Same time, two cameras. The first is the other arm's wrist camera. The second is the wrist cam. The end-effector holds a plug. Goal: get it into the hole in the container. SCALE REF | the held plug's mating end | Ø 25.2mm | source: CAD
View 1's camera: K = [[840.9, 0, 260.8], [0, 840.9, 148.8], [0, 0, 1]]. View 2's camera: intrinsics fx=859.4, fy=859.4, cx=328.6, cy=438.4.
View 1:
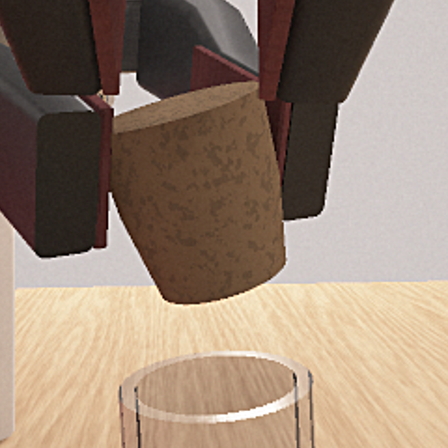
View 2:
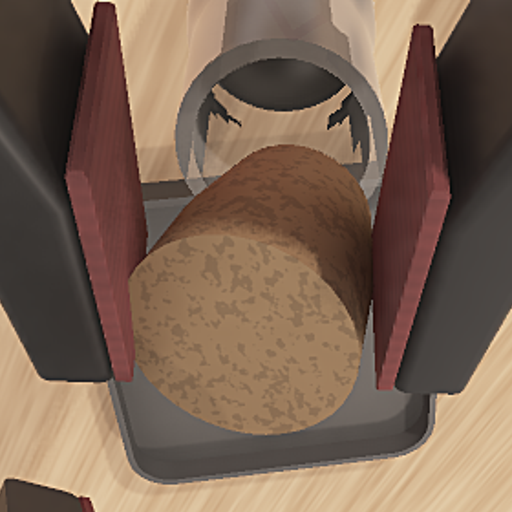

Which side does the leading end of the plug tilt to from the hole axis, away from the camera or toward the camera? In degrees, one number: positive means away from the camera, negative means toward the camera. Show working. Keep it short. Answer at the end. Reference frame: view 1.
If it were straight, the plug would be seen about 76° from end-on
It's seen about 71° from end-on
Its back end leans 76 - 71 = 5° toward the camera, so its leading end points away from the camera
Final answer: 5
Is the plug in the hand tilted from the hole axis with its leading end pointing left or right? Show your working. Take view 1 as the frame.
Leading end at (223, 275)
20 mm back along its center line: (188, 154)
If it were straight, that would be at (216, 148)
The difference has a component of 28.3 px left
At about 6.55 px/mm, that's 28.3 / 6.55 = 4.3 mm
Its back end leans asin(4.3 / 20) = 12° that way, so its leading end points right
Final answer: right
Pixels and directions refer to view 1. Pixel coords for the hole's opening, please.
(216, 382)
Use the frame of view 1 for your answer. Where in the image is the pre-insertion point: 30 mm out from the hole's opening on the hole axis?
(205, 195)
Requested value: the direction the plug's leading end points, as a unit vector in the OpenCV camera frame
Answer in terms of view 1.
[0.26, 0.95, 0.20]
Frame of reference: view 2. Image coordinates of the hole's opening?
(282, 148)
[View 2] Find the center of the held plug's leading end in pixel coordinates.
(295, 218)
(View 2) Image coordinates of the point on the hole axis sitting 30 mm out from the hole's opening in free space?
(282, 266)
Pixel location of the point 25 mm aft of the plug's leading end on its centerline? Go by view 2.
(245, 330)
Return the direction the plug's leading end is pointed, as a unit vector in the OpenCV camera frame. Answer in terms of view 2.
[0.20, -0.68, 0.71]
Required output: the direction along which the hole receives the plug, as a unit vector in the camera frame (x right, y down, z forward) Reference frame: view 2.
[-0.04, -0.71, 0.70]
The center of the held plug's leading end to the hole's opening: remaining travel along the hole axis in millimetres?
17.2 mm
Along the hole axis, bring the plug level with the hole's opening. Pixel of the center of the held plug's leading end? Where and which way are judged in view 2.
(294, 155)
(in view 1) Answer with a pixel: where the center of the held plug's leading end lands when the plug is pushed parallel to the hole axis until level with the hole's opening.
(229, 382)
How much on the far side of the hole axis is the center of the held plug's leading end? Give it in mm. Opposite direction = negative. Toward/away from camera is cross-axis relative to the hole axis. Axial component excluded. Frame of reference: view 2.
1.2
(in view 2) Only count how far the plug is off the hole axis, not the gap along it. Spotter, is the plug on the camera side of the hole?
No
